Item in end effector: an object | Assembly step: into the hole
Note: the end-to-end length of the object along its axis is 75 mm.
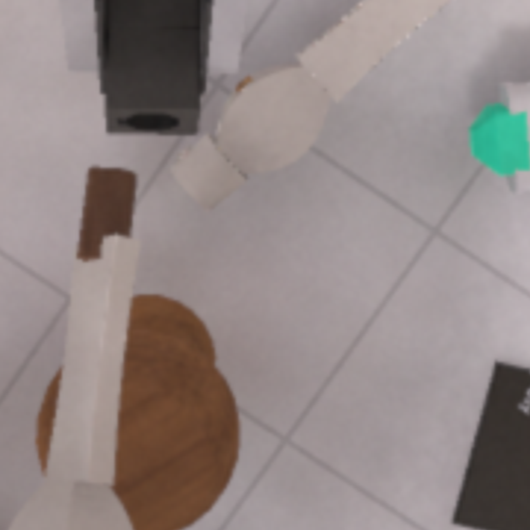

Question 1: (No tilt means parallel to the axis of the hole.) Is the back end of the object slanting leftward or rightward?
It slants leftward.
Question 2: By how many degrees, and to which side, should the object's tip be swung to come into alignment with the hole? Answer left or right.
5 degrees, left
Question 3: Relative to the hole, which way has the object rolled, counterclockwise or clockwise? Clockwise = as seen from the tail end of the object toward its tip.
Clockwise
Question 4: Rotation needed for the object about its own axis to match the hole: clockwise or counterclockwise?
Counterclockwise
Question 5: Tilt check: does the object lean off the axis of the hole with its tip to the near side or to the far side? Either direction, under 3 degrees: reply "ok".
ok
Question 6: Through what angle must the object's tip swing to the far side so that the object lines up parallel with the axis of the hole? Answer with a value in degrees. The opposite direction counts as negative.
1
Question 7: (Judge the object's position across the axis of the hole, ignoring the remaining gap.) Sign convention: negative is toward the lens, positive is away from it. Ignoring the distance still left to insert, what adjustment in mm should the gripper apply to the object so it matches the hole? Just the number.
-19.6
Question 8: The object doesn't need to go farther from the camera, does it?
No, it doesn't.
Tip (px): (115, 173)
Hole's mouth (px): (152, 122)
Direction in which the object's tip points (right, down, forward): [0.10, -0.93, 0.36]
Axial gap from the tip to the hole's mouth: 1.2 mm
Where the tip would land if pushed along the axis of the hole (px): (116, 165)
